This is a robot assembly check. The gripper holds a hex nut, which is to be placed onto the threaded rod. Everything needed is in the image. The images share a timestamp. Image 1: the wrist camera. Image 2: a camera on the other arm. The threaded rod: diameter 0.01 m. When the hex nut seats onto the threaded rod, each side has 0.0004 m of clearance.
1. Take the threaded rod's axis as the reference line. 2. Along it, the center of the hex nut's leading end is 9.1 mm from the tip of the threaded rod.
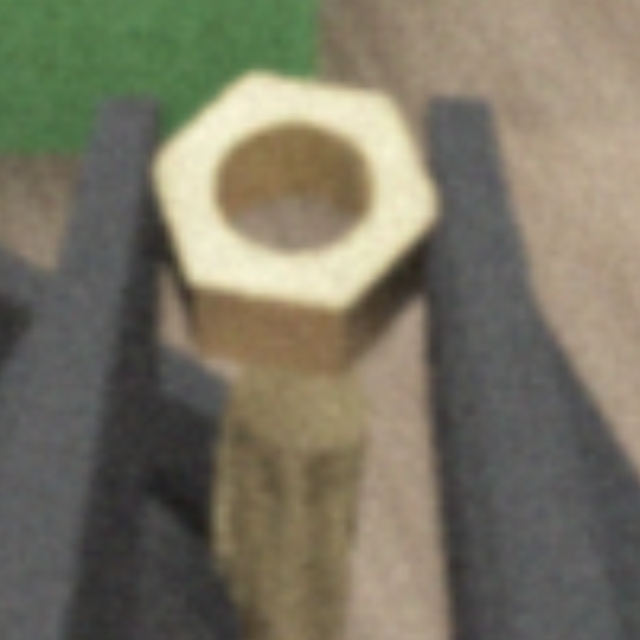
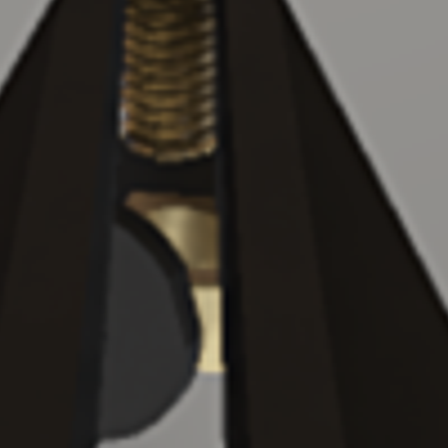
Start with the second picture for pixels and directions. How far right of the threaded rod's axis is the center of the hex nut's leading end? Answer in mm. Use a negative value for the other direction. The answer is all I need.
2
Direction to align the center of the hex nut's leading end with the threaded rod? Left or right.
left
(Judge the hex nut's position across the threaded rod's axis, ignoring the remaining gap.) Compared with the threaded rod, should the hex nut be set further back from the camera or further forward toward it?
Further back
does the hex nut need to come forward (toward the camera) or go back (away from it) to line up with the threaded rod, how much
back, 2 mm
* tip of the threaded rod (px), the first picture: (300, 398)
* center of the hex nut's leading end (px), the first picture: (293, 265)
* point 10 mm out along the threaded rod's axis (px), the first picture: (311, 287)
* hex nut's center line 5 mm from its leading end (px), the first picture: (293, 219)
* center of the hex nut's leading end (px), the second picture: (191, 238)
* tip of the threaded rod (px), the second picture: (171, 137)
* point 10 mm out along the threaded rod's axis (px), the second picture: (171, 235)
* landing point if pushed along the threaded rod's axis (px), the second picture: (191, 148)
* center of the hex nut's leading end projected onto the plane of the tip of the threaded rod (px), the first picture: (283, 365)
